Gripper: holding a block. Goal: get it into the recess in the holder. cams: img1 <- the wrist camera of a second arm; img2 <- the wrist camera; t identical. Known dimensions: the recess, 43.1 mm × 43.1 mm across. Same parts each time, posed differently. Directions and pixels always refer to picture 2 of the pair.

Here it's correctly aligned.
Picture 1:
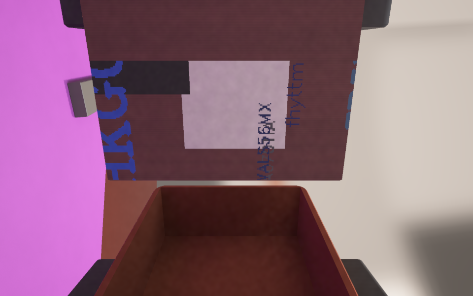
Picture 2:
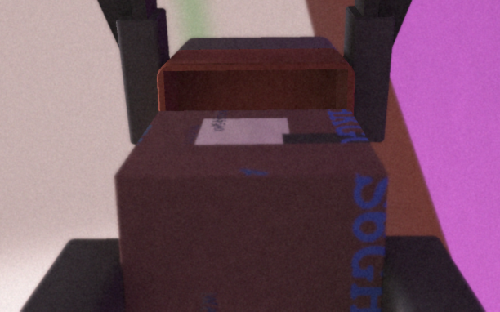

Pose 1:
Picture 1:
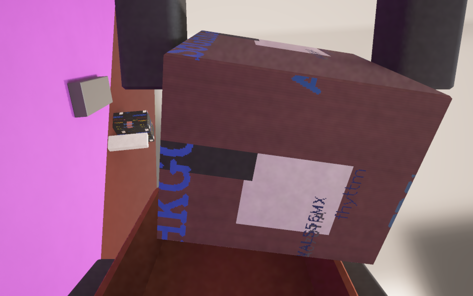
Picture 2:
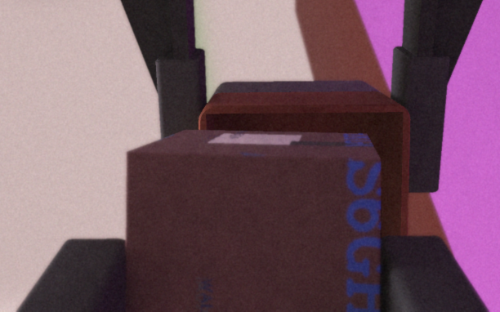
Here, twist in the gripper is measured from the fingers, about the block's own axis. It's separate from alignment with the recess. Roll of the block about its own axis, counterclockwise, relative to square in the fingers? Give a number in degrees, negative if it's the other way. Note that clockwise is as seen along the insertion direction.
-1
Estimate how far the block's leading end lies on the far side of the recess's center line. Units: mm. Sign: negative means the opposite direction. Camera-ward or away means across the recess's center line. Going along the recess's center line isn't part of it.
-2.1
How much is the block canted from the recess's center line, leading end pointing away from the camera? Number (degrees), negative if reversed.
8
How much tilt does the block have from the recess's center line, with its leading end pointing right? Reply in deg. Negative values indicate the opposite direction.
7

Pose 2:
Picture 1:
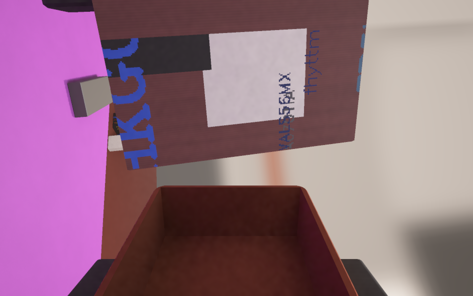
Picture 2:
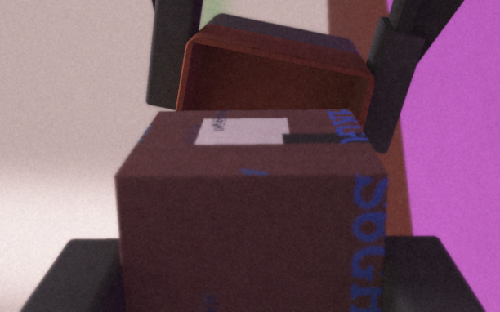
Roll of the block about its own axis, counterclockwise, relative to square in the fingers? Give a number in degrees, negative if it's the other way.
0
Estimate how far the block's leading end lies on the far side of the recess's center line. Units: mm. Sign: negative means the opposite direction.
1.2
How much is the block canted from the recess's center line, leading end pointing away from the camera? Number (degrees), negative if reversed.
3
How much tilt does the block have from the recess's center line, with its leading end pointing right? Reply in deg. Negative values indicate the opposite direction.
-3

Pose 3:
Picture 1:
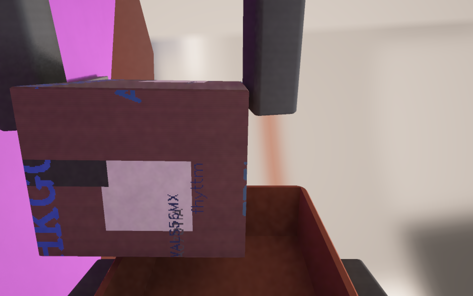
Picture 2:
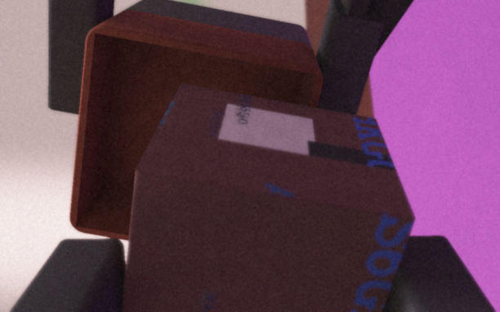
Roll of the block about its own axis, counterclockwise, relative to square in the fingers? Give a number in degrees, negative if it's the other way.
-11
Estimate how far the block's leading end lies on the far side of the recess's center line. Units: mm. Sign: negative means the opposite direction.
1.6
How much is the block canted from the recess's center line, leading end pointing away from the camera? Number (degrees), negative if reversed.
-4
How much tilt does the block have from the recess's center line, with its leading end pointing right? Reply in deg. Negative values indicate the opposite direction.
1

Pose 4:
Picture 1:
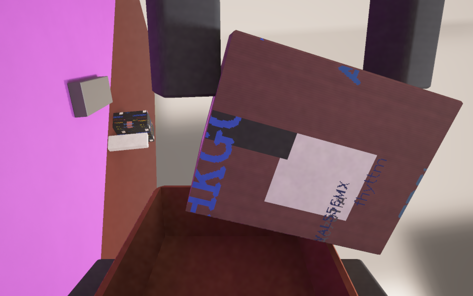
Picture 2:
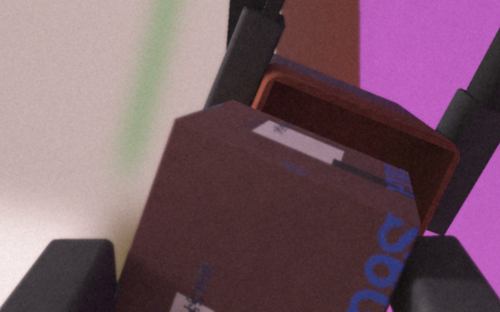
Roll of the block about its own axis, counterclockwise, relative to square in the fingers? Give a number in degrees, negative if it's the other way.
-21
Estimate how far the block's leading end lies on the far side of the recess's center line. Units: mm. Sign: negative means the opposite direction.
-4.3
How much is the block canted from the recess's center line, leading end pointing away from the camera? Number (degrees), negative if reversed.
10
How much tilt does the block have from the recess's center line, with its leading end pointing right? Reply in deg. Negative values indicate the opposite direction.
13
